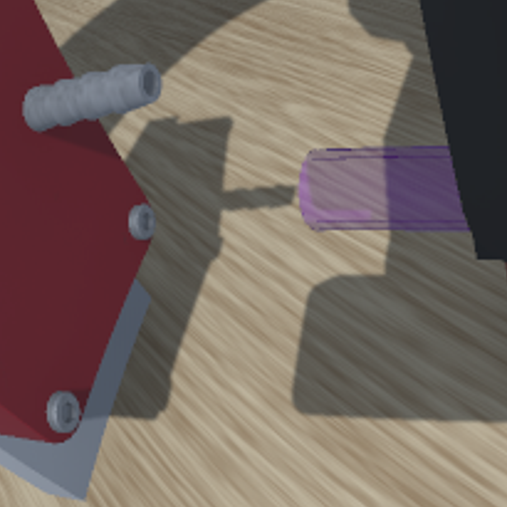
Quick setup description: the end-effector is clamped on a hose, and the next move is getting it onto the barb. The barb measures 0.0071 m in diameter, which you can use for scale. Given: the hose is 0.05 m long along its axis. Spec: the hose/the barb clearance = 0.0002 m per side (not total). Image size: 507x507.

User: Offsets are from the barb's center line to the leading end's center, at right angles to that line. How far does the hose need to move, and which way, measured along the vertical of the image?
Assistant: 16.3 mm toward the top
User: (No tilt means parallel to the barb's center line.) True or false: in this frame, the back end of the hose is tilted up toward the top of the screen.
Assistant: False
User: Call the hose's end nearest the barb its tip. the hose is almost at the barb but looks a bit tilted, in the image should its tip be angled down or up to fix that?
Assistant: its tip should be angled down.
